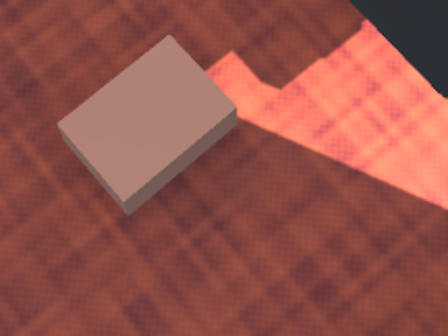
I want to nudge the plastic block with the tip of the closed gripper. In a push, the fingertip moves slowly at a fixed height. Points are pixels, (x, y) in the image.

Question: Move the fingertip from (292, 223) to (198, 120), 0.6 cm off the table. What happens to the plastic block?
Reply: It slides, and turns counterclockwise by about 30° (seen from above).
